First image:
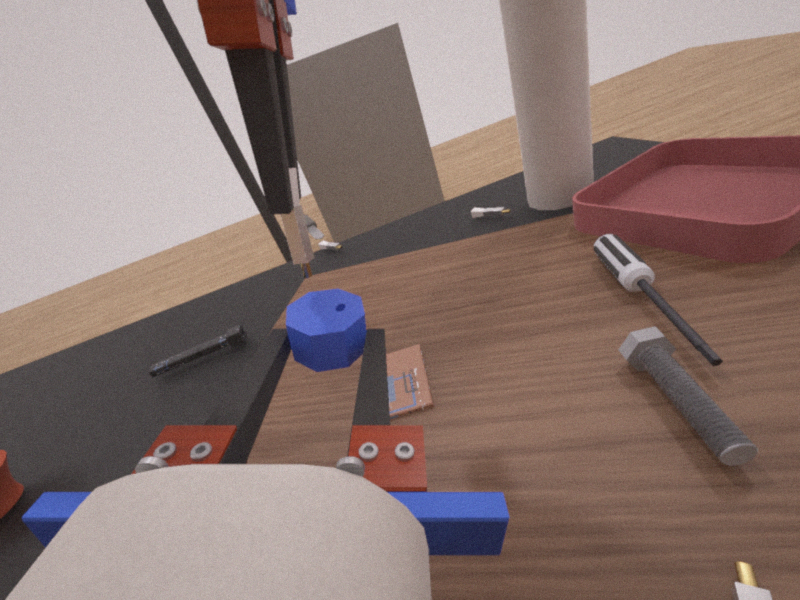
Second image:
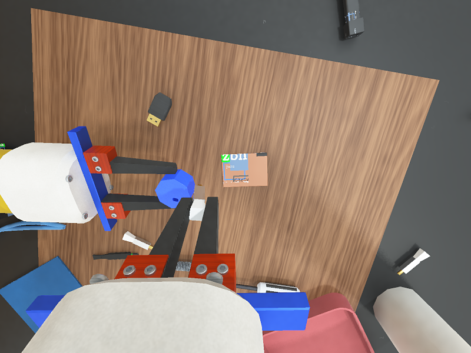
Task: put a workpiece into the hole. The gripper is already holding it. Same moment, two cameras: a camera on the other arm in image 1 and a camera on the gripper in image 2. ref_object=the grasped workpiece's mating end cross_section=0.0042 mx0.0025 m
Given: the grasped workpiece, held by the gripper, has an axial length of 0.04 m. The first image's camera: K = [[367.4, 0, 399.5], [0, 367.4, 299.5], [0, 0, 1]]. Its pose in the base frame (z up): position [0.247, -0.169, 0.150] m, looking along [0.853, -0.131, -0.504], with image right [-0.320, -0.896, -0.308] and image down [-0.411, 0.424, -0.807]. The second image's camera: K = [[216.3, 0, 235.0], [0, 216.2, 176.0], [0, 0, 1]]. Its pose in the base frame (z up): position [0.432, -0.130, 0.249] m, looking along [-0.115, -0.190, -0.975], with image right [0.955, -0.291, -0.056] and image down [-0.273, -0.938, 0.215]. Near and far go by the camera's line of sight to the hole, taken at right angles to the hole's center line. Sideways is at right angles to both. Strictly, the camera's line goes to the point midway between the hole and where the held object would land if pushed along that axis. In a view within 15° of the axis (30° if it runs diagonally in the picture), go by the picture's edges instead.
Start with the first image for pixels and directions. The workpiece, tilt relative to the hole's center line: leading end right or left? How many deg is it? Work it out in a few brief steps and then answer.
Leading end at (308, 276)
20 mm back along its center line: (295, 226)
If it were straight, that would be at (299, 229)
The difference has a component of 4.4 px left
At about 2.78 px/mm, that's 4.4 / 2.78 = 1.6 mm
Its back end leans asin(1.6 / 20) = 5° that way, so its leading end points right
Answer: 5 degrees right
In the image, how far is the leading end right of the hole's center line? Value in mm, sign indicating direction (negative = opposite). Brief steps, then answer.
Leading end at (308, 276), hole at (340, 307)
Gap along the axis ≈ 0.6 mm
Pushed straight in, it lands at (308, 278)
Its miss has a component of 26.9 px left
Scale that way ≈ 2.74 px/mm
Offset = 26.9 / 2.74 = 9.8 mm
Answer: -9.8
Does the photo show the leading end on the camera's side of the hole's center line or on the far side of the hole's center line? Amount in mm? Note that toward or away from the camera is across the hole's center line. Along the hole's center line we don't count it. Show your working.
The first image: leading end at (308, 276), hole at (340, 307)
The second image: leading end at (199, 185), hole at (175, 199)
Let g be the gap along the axis, d the offset away from the first image's camera, and s the offset to the right in the first image
s ≈ -9.8 mm
In the first image it looks 13.5 mm out along the axis: 0.83 g + 0.56 d + 0.03 s = 13.5
In the second image it looks -17.2 mm out along the axis: 0.66 g - 0.52 d + 0.54 s = -17.2
Solving: g = 0.6 mm, d = 23.7 mm
Answer: 23.7 mm to the far side
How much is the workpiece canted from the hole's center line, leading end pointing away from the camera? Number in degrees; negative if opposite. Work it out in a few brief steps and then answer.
If it were straight, the workpiece would be seen about 61° from end-on
It's seen about 76° from end-on
Its back end leans 76 - 61 = 15° away from the camera, so its leading end points towards the camera
Answer: -15
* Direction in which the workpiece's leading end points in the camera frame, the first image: [0.16, 0.92, 0.35]
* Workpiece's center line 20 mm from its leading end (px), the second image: (198, 198)
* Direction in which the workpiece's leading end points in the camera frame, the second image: [-0.13, -0.37, 0.92]
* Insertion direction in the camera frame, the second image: [0.10, -0.49, 0.87]
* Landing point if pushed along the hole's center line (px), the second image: (199, 185)
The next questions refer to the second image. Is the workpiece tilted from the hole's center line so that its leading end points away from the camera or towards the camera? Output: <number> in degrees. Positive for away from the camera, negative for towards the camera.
13
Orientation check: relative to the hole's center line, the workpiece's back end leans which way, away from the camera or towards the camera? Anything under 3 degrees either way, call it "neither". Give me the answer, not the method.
Towards
